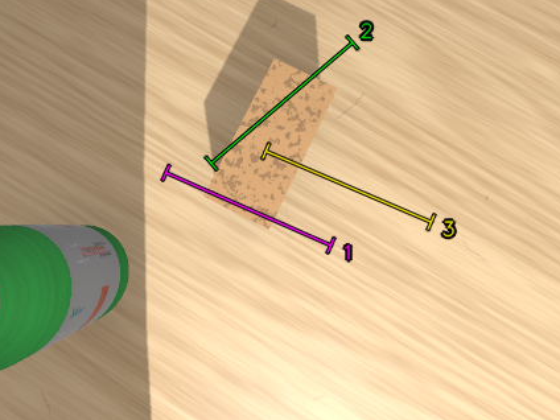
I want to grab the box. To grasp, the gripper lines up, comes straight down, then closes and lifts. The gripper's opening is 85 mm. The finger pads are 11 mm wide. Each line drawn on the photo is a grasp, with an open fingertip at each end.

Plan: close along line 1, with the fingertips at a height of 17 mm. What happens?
It's held firmly, and lifts cleanly.
